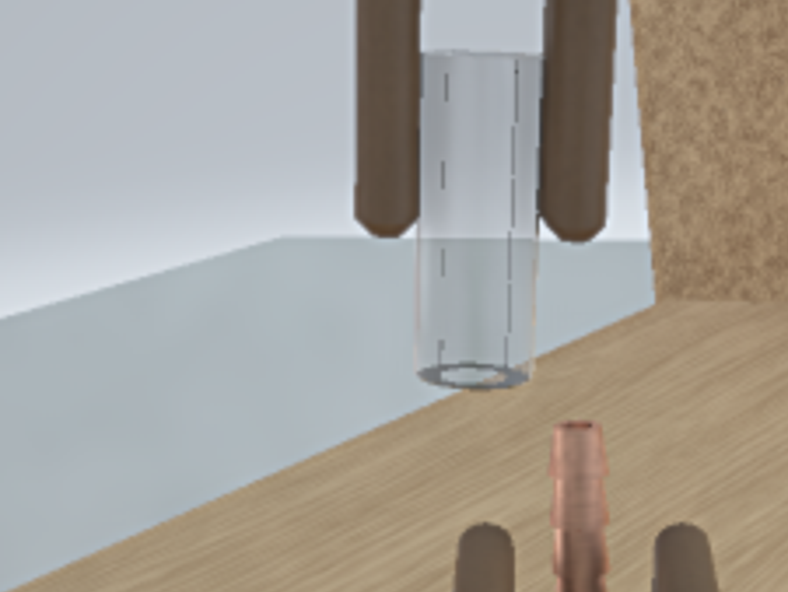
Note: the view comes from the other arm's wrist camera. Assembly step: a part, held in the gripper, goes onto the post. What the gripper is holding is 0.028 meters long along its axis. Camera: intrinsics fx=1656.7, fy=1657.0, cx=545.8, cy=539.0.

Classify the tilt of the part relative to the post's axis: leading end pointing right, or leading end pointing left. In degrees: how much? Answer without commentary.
Left, 4°
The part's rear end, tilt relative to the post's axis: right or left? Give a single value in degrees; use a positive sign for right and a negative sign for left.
4
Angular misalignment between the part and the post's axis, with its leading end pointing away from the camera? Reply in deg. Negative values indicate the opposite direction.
0
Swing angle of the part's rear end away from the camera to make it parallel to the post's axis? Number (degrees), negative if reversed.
0
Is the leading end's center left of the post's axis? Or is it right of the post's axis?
Left
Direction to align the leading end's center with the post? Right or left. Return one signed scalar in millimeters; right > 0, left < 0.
9.3
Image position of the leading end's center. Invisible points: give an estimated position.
(473,376)
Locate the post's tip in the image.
(577,425)
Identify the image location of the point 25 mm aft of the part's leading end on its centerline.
(481,90)
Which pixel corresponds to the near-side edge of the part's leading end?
(472,390)
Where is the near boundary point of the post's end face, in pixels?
(578,432)
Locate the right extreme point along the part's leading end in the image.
(532,378)
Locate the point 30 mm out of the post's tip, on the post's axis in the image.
(569,88)
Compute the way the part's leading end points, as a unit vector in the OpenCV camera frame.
[-0.04, 0.94, 0.33]
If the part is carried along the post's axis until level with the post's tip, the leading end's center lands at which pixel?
(475,432)
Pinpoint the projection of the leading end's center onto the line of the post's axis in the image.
(576,370)
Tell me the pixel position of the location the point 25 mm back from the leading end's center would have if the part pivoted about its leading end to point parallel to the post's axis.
(460,90)
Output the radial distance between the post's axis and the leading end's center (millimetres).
9.4 mm
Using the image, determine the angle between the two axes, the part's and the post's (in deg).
4°
